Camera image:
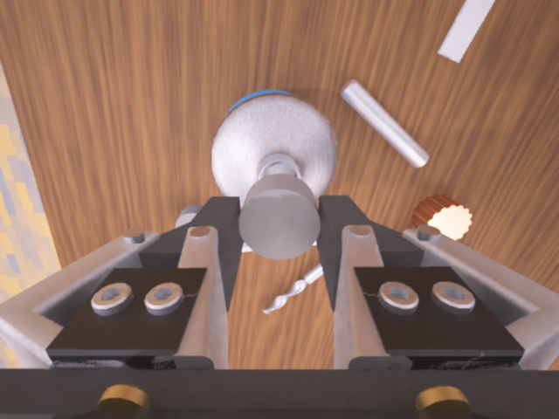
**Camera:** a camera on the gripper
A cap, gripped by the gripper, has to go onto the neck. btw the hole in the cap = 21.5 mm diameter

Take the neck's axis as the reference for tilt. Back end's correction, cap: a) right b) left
a

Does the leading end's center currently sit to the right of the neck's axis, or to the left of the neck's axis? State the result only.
left

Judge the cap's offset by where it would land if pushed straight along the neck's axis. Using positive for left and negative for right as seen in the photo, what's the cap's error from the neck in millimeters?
+2 mm

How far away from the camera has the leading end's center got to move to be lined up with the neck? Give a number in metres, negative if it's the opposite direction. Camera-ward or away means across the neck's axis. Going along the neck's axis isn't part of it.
0.001

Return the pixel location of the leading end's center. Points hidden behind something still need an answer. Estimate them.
(280, 206)

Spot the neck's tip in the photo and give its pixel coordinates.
(280, 181)

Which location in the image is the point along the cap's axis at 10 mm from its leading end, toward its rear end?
(279, 220)

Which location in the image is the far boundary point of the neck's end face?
(284, 200)

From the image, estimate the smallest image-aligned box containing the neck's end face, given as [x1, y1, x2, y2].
[258, 160, 301, 201]

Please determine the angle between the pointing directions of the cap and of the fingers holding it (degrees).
2°

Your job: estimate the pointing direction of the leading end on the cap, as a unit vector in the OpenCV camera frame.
[0.04, -0.47, 0.88]

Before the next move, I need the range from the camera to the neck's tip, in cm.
11.9 cm

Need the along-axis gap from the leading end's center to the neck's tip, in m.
0.027 m

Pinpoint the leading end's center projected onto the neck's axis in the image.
(287, 207)

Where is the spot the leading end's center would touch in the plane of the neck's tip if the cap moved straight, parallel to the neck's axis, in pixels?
(274, 181)

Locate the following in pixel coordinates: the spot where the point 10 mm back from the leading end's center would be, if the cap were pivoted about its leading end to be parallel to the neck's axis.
(283, 220)
